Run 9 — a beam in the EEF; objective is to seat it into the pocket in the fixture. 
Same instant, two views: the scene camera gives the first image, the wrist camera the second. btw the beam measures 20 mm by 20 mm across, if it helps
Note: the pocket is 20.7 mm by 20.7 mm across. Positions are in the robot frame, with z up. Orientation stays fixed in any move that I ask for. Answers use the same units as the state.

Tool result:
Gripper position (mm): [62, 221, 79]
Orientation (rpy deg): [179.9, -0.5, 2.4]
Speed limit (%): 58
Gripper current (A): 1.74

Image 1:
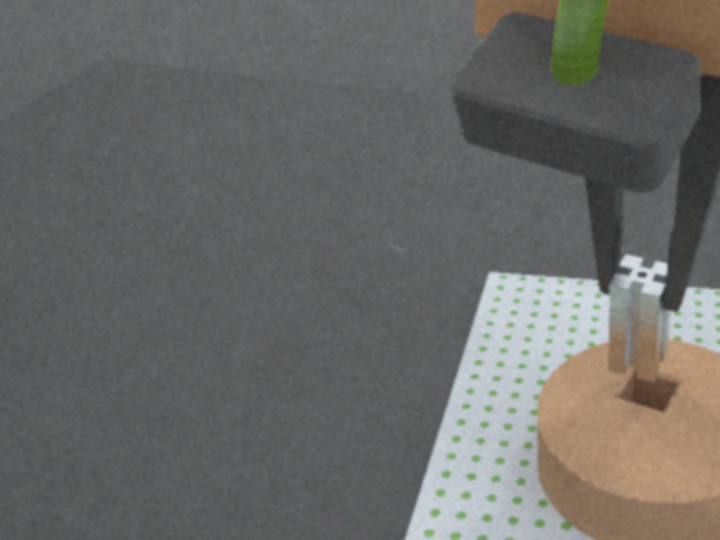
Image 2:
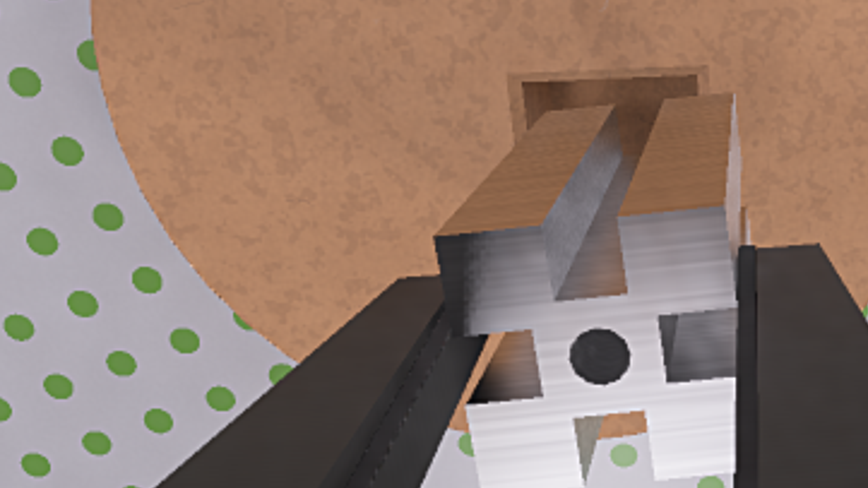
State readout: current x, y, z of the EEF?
[62, 221, 79]
